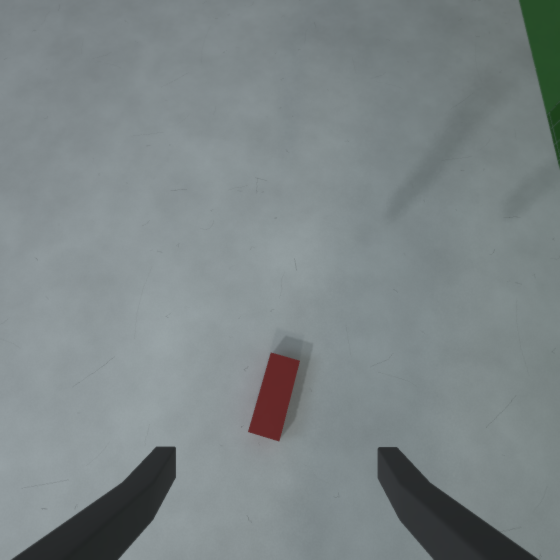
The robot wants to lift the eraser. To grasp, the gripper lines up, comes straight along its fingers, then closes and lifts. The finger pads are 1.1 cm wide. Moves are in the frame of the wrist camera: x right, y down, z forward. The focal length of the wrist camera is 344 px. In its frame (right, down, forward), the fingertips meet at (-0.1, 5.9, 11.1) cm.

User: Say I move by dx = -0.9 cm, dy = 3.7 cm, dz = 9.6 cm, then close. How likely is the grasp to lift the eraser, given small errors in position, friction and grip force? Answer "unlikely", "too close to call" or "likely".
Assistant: unlikely

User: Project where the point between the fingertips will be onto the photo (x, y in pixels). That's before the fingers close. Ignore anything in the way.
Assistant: (263, 439)

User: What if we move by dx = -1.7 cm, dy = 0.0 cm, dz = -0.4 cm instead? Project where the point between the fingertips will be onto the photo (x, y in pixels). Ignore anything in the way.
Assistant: (221, 470)

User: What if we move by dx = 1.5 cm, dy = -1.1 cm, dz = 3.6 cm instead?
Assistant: (313, 393)
